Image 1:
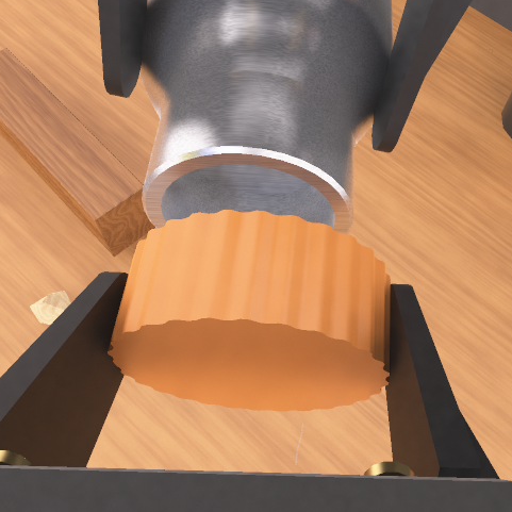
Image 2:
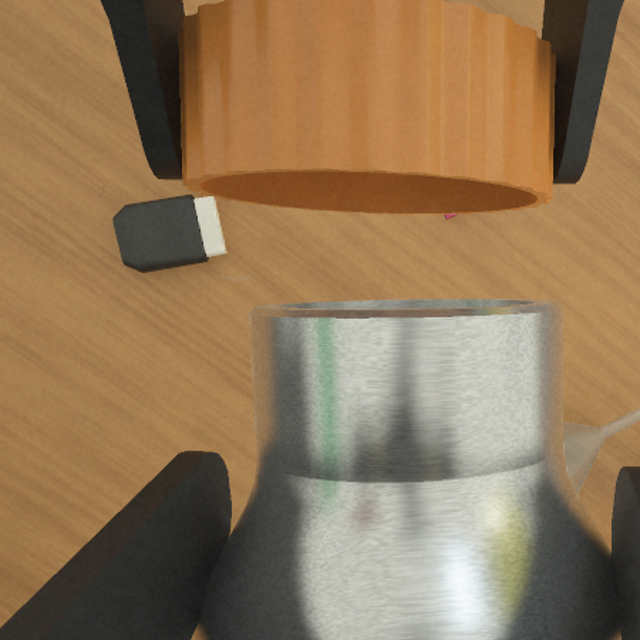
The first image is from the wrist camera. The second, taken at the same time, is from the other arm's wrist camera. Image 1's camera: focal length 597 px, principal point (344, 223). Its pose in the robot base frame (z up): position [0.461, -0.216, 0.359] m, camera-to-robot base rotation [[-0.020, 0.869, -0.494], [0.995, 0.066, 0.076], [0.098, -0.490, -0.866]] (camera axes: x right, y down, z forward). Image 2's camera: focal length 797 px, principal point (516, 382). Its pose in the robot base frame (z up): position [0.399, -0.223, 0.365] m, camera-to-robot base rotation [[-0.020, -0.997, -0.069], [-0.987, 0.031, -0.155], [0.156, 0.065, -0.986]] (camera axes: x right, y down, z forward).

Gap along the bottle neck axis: 14.0 mm
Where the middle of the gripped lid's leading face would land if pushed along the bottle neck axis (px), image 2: (378, 304)
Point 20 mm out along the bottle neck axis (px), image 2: (405, 151)
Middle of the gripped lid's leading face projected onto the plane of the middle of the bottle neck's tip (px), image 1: (270, 216)
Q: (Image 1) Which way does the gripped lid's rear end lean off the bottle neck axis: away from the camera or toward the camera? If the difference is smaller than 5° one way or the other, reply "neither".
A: neither
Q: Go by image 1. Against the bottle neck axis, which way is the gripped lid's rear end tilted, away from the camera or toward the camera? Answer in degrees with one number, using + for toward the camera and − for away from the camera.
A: -1
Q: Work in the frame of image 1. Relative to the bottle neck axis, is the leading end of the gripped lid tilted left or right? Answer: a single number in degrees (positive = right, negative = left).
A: 2
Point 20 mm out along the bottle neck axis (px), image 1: (238, 311)
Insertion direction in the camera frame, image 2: [0.01, 0.99, 0.14]
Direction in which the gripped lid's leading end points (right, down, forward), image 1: [0.05, -0.84, 0.54]
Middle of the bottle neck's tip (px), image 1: (249, 218)
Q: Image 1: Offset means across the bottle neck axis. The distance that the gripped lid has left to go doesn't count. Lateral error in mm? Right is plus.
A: 4.0 mm
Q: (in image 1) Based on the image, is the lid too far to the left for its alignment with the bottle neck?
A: No
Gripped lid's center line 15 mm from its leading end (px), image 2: (374, 77)
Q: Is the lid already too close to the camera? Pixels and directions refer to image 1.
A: Yes
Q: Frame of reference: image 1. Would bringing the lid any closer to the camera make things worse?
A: Yes
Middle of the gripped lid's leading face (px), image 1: (264, 279)
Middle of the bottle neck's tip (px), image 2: (409, 303)
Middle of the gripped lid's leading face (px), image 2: (374, 196)
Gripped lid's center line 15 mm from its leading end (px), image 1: (253, 358)
